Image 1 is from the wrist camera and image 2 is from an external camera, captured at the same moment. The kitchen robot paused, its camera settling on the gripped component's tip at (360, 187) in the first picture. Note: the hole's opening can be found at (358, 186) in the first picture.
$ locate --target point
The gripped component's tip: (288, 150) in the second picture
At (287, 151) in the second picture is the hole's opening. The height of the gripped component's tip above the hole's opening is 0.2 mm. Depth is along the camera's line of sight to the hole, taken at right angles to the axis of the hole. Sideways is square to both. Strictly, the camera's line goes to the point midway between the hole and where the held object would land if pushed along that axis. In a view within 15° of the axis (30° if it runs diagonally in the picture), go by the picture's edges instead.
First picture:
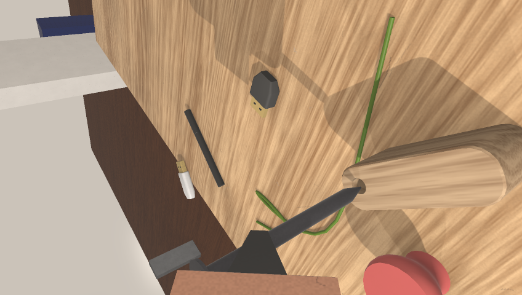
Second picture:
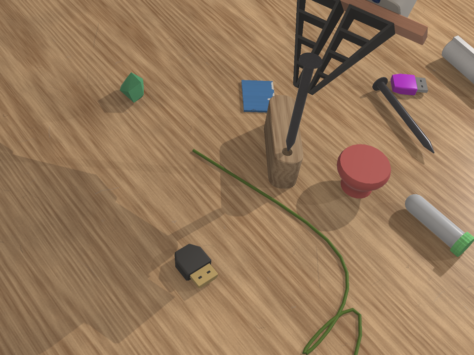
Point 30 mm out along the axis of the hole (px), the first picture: (305, 214)
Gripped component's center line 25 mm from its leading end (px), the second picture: (295, 123)
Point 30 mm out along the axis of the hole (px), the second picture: (295, 119)
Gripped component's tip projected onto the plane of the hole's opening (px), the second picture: (288, 150)
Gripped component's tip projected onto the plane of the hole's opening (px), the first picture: (360, 187)
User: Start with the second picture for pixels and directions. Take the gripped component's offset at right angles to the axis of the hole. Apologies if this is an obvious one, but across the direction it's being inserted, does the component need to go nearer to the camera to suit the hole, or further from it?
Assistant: nearer
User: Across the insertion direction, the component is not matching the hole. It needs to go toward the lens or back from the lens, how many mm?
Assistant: Toward the lens, 1 mm.
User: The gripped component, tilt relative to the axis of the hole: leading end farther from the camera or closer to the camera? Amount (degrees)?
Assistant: 3° closer
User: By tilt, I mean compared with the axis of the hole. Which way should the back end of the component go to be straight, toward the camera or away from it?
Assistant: Toward the camera, by 3°.
